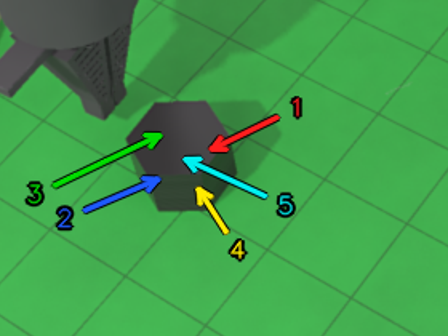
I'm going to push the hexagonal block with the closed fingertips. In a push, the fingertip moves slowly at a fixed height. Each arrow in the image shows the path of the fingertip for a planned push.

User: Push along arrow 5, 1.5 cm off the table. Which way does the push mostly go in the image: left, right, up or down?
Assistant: left

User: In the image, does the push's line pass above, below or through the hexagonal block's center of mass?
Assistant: Through it

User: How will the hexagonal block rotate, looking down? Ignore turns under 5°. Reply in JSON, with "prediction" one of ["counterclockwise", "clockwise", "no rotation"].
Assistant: {"prediction": "no rotation"}
